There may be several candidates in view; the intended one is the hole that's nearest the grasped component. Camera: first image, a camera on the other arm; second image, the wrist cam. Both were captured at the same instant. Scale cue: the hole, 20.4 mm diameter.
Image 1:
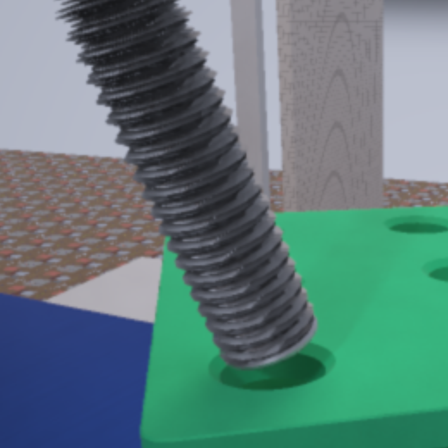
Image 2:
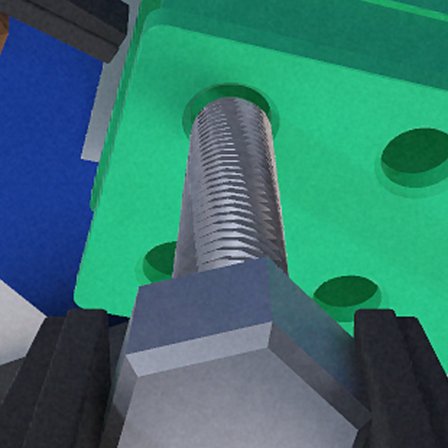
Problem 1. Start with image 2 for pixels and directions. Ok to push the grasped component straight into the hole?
No. Tilt the grasped component's rear end 20° further from the camera, pivoting on its tip. Then slide it straight in.
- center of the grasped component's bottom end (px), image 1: (271, 341)
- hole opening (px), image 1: (272, 363)
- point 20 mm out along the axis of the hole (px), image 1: (268, 265)
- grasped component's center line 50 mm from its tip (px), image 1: (162, 98)
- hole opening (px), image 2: (231, 122)
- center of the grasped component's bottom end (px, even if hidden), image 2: (231, 133)
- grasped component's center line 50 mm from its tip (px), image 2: (231, 216)
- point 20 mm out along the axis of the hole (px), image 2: (231, 174)
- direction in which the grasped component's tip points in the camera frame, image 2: [0.00, -0.28, 0.96]
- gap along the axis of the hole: 4.5 mm
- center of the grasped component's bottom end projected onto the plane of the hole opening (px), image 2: (231, 122)
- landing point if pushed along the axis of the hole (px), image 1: (272, 363)

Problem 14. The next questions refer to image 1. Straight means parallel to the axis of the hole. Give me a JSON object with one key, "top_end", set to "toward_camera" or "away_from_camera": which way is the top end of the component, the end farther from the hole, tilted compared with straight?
{"top_end": "toward_camera"}

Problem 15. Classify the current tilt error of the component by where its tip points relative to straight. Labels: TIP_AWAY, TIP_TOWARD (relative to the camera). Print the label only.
TIP_AWAY
